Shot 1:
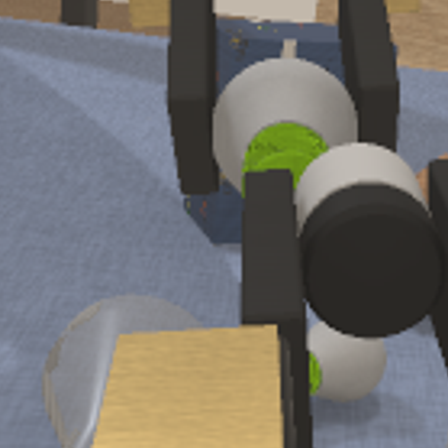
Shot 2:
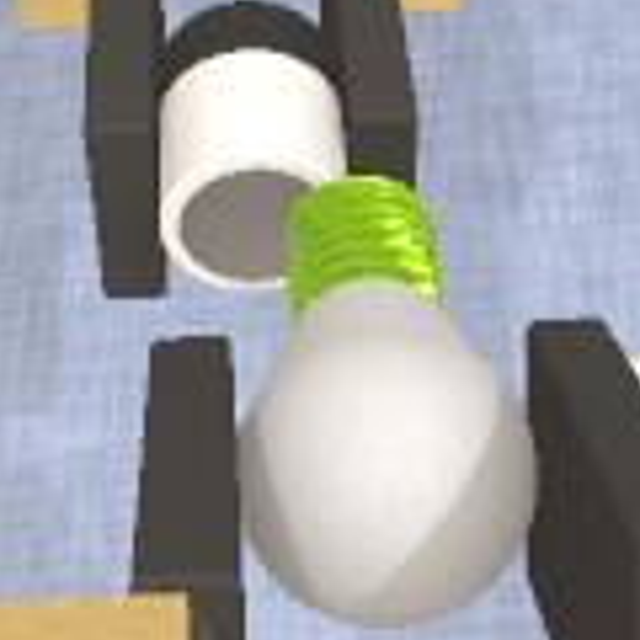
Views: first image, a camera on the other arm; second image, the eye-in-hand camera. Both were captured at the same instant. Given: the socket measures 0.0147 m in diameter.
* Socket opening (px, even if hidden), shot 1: (357, 203)
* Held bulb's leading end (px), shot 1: (289, 196)
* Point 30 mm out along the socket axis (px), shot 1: (341, 136)
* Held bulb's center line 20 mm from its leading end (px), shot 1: (286, 151)
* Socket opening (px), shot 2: (256, 227)
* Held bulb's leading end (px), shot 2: (358, 225)
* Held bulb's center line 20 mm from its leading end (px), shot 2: (375, 387)
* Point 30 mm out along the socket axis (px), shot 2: (270, 477)
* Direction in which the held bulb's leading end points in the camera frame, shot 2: [-0.04, -0.73, 0.69]
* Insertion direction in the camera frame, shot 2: [-0.05, -0.73, 0.69]
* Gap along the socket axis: 2 mm
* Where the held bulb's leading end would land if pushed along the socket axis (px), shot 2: (357, 214)
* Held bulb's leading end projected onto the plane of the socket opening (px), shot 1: (290, 200)
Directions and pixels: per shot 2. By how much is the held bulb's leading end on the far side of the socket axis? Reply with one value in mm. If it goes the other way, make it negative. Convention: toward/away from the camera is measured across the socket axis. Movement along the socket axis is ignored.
0
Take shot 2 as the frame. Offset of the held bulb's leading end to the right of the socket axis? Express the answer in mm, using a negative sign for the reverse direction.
+10
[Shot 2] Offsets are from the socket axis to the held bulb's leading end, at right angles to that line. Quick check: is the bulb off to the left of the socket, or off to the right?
It's off to the right.
